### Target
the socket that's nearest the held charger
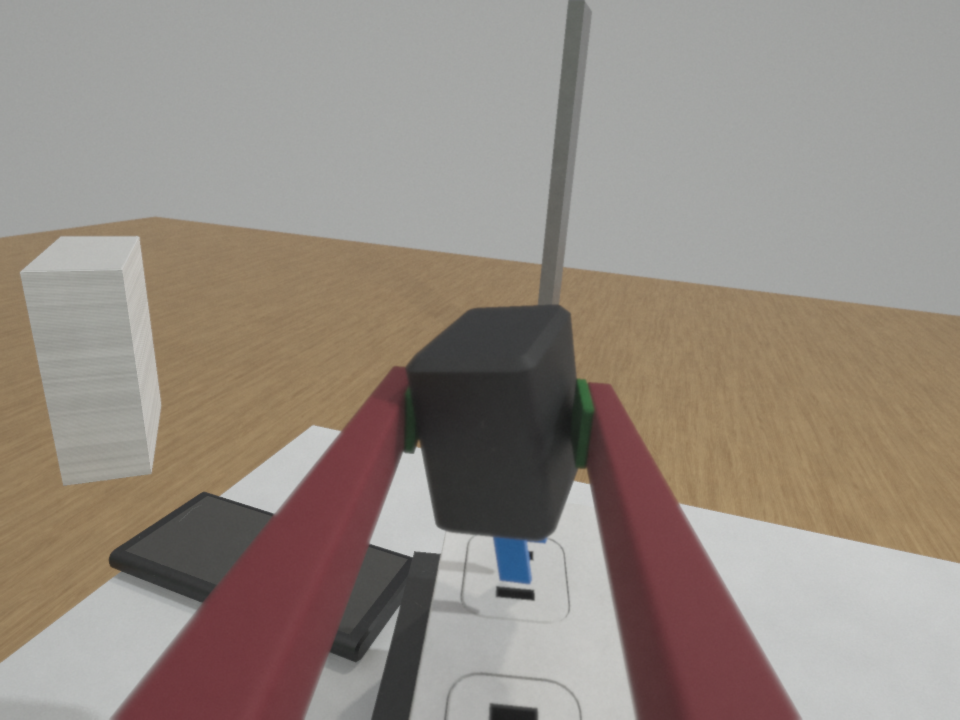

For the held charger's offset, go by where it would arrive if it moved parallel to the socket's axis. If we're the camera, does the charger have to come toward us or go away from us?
away from us
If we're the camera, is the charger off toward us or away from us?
toward us
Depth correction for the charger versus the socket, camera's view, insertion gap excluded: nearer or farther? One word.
farther
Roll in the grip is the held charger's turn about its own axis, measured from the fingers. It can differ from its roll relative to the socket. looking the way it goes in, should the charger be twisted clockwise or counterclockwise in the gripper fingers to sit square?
counterclockwise
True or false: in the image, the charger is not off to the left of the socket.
True
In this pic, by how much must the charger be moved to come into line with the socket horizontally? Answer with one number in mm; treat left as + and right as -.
+2 mm
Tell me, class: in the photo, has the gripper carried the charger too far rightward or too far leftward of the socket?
It has carried it too far rightward.
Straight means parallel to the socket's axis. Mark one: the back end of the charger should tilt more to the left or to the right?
right
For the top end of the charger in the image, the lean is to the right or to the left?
left
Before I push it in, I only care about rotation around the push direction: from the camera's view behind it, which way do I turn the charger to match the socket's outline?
Counterclockwise
